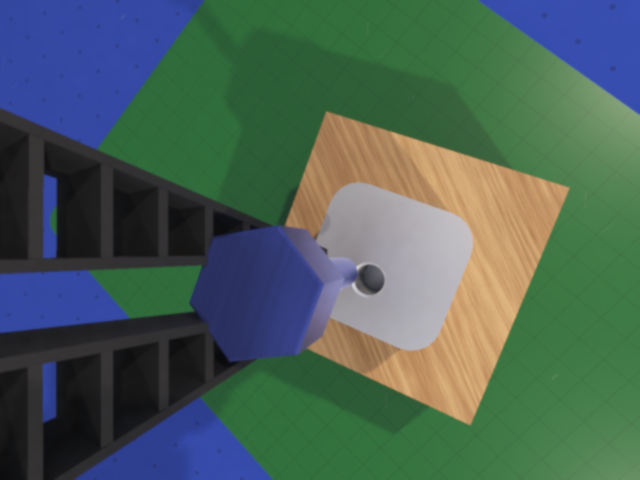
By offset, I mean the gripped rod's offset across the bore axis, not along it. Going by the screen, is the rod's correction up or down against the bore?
The correction is down on the screen.
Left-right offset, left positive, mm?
6.7 mm
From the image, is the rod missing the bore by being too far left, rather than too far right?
Yes
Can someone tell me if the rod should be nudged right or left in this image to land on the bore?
It should be nudged right.
